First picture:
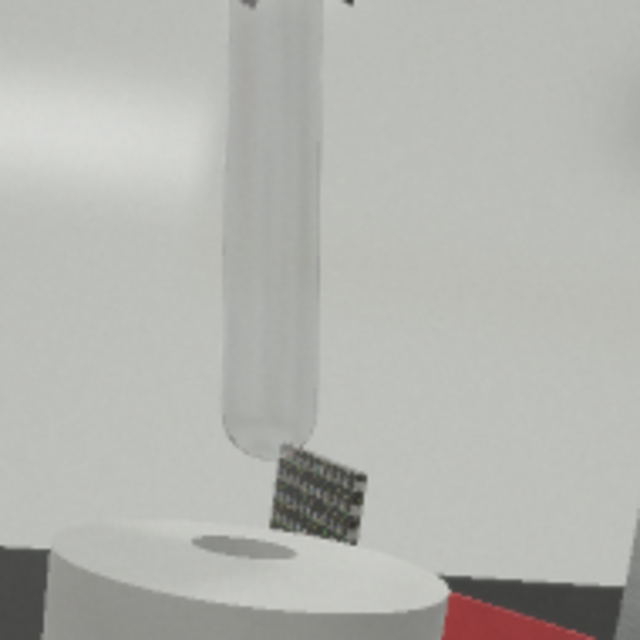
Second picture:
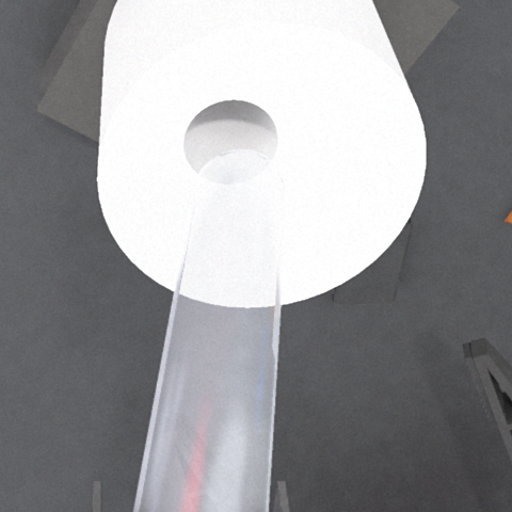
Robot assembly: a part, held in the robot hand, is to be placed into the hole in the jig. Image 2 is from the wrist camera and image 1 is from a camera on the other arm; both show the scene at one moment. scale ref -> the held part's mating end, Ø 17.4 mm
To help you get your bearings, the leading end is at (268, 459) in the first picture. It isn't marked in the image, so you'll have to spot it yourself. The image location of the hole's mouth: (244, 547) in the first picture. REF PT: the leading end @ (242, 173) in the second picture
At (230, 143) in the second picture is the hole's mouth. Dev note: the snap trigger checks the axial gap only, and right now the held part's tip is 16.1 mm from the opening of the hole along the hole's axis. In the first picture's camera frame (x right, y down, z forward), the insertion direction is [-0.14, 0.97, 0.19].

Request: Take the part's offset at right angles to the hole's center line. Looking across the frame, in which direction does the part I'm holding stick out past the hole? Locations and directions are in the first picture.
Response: To the right.
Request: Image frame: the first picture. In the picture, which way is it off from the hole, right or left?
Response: right
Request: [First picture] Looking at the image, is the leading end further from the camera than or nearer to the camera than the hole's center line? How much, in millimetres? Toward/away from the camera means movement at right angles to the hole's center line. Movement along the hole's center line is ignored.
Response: 2.0 mm further
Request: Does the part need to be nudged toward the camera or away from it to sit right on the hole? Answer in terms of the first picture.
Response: Toward it
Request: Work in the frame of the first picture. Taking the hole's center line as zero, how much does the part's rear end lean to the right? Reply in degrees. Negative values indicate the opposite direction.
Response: -7.1
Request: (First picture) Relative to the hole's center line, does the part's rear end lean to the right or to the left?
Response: Left
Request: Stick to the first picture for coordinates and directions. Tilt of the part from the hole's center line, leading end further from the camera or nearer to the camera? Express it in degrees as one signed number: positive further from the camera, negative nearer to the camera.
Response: -3.9
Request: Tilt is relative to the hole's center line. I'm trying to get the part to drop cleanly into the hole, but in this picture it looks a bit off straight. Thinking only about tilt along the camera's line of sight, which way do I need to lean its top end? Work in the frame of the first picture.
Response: Toward the camera
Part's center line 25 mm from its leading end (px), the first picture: (270, 320)
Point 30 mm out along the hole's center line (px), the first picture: (266, 381)
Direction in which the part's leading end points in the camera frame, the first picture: [-0.01, 0.99, 0.13]
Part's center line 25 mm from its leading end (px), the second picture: (233, 250)
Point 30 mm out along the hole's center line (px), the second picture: (241, 227)
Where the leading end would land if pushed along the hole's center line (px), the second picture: (236, 130)
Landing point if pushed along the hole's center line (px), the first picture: (257, 547)
